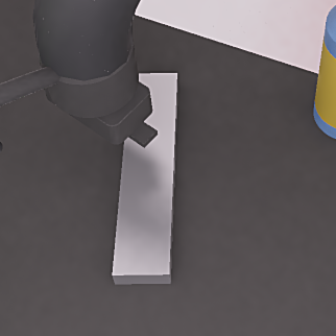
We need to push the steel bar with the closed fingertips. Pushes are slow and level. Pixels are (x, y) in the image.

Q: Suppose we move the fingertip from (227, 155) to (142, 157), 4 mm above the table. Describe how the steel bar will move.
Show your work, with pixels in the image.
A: In the image, it goes mostly left.
The center of mass is at (148, 169).
The push's line passes above the center of mass.
Pushing left, above the center of mass, turns it counterclockwise.
Answer: It slides, and turns counterclockwise by about 20° (seen from above).
